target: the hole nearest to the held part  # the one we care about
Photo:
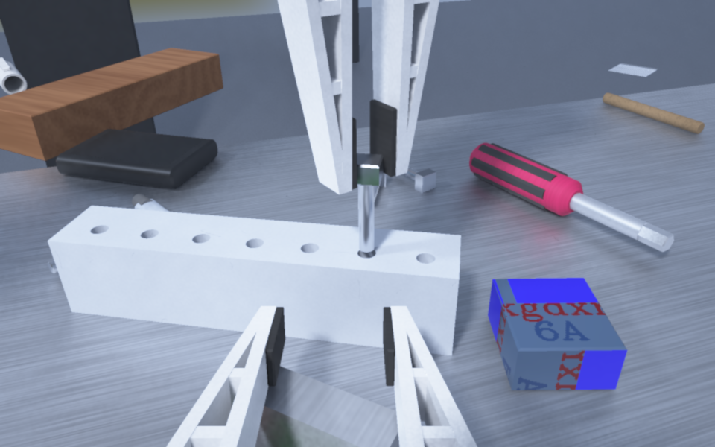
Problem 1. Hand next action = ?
It's lined up and straight, so push it straight in.
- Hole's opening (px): [366, 253]
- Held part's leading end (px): [366, 248]
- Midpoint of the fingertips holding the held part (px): [363, 176]
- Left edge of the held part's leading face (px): [359, 248]
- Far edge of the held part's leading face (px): [366, 244]
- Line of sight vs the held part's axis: 57 deg
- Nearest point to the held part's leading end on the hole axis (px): [366, 249]
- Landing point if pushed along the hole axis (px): [366, 252]
